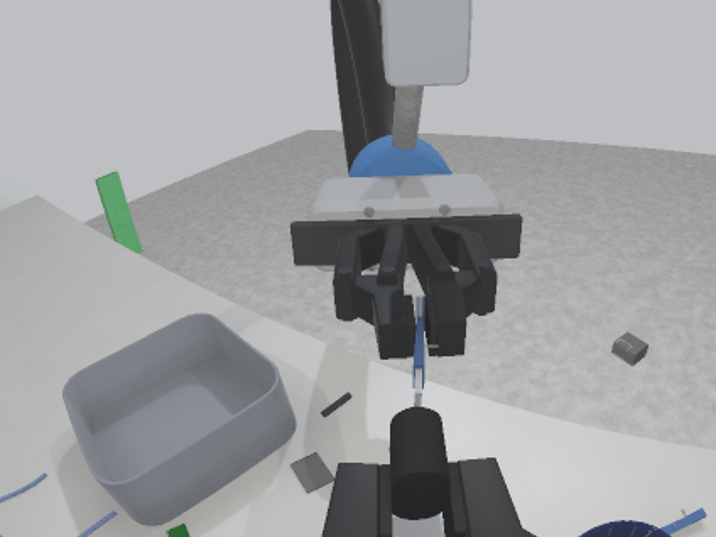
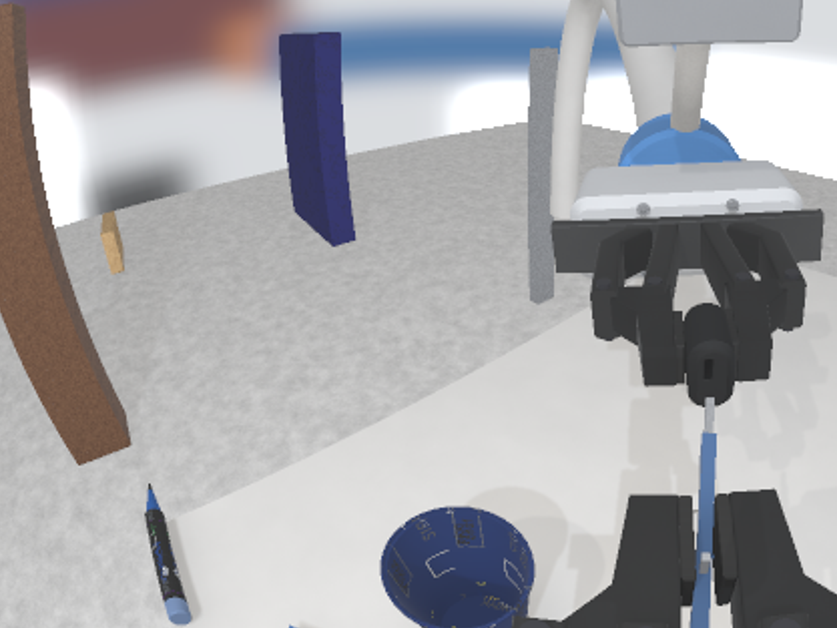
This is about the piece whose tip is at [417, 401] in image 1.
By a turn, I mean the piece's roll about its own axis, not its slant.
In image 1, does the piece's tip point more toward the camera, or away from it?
toward

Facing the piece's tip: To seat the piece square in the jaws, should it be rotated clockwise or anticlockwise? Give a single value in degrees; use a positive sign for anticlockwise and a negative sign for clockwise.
0
